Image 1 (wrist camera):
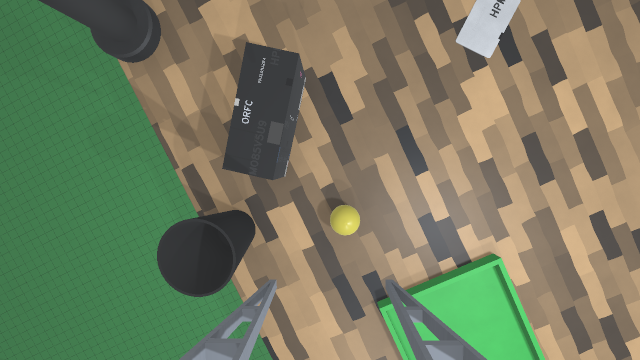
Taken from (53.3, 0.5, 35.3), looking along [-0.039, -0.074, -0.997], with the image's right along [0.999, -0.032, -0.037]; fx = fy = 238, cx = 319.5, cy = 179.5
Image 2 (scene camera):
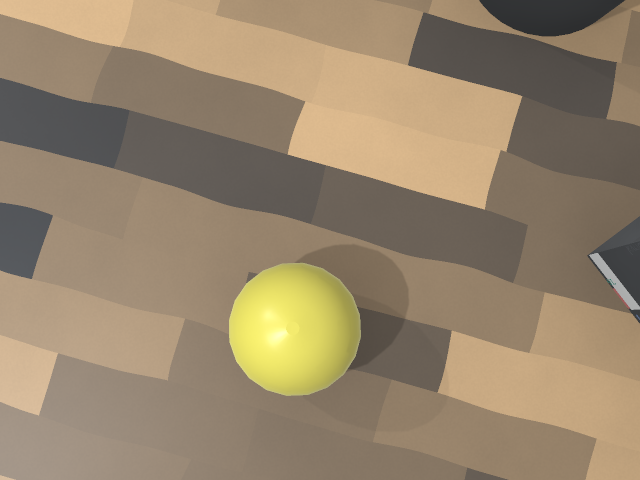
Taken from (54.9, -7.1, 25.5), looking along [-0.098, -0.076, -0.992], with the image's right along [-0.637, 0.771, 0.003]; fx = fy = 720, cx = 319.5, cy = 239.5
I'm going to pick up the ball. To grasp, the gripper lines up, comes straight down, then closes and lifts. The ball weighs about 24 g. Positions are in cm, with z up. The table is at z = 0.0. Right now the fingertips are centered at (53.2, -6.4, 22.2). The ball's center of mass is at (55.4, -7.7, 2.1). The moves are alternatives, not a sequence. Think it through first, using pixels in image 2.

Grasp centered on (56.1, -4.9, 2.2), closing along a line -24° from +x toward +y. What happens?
Open fingertips: (259, 447) and (434, 357)
Their height above the table: 2.2 cm
Way in: clear.
Between the pads: nothing. They close 0.5 cm to the side of it.
Answer: The fingers miss it, and close on air.

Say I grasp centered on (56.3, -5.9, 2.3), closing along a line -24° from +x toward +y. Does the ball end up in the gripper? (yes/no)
Open fingertips: (230, 435) and (406, 345)
Their height above the table: 2.3 cm
Way in: clear.
The fingers overlap it by 0.8 cm from their tips.
They meet a corner or a slope.
That's too steep for friction to hold.
Answer: no
